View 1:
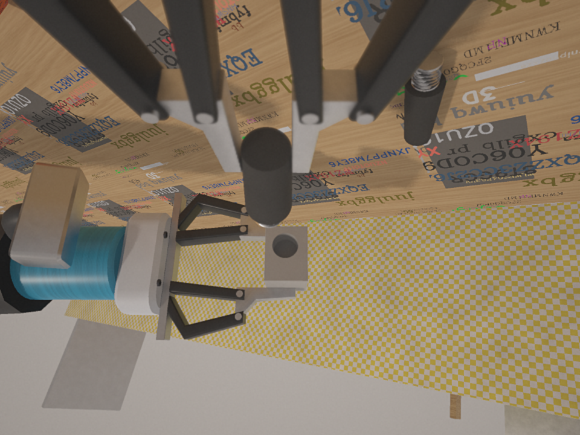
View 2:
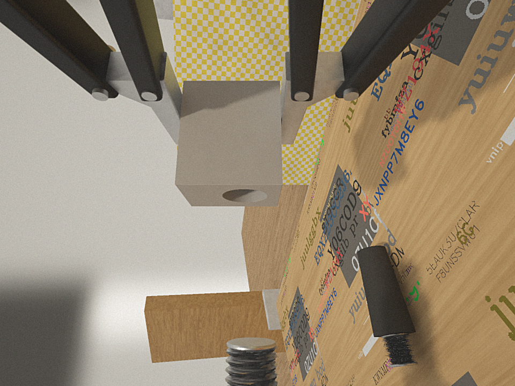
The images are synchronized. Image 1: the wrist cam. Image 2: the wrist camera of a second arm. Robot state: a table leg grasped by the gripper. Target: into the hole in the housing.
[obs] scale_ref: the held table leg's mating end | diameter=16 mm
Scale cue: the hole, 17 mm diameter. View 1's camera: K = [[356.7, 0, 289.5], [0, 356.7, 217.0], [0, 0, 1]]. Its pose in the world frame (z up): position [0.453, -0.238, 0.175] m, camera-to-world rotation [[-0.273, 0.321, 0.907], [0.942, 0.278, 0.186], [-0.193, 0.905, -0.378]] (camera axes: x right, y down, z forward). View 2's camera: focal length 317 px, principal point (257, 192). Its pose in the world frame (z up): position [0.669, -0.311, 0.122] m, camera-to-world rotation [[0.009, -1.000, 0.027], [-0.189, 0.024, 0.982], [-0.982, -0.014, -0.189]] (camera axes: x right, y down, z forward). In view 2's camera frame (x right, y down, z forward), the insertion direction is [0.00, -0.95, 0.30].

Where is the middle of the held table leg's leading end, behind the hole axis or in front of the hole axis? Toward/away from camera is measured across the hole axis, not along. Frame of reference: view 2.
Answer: in front
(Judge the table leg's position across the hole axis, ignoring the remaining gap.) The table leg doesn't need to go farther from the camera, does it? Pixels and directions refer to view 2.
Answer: Yes, it does.
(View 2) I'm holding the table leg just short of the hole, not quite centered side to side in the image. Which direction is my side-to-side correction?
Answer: Leftward.
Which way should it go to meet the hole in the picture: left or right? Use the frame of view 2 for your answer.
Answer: Left
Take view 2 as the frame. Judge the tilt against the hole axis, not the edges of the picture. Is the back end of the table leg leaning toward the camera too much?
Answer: No
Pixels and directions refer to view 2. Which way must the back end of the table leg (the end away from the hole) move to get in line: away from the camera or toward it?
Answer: Toward it
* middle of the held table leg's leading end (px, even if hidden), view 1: (269, 214)
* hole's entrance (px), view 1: (285, 245)
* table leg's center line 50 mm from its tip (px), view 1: (267, 169)
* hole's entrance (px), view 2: (244, 196)
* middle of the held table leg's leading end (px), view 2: (251, 341)
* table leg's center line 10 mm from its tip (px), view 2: (251, 377)
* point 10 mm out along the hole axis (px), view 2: (244, 222)
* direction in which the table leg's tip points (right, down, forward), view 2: [0.00, -0.97, 0.26]
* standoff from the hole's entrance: 49 mm
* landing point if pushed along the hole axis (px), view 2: (252, 189)
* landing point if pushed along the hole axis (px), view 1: (273, 240)
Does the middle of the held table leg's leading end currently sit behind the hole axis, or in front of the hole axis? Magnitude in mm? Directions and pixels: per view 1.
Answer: behind, 4 mm
